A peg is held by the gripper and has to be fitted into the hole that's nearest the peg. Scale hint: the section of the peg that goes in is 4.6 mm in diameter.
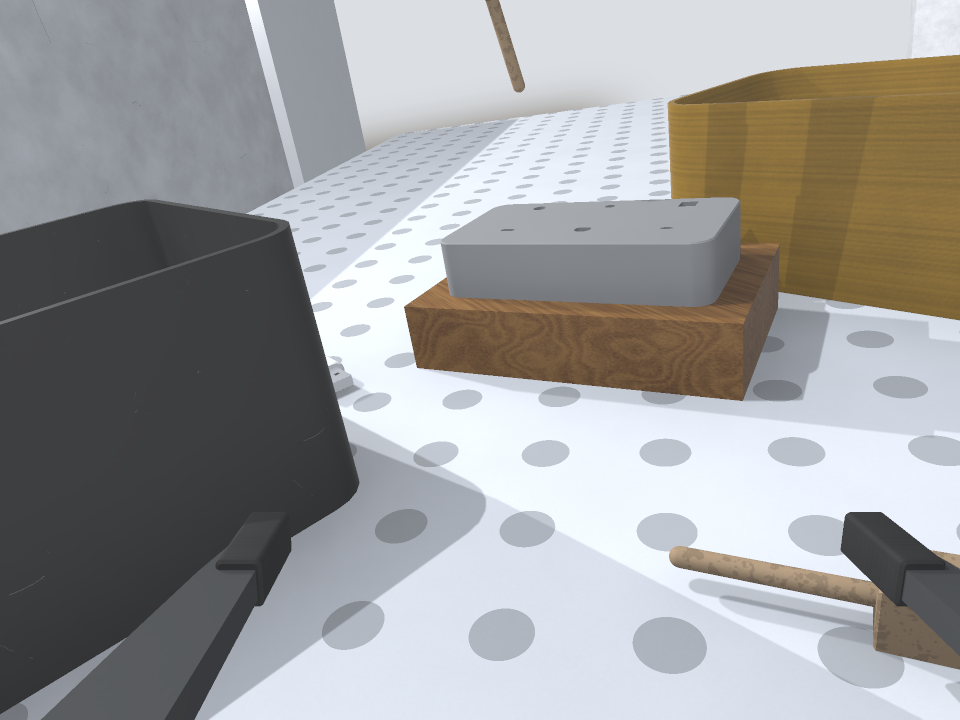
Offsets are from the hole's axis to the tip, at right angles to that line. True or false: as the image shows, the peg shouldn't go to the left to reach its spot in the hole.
True
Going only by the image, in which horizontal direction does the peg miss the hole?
Leftward
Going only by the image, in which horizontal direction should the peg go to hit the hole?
Rightward
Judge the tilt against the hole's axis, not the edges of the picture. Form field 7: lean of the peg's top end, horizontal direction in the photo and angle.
Left, 11°
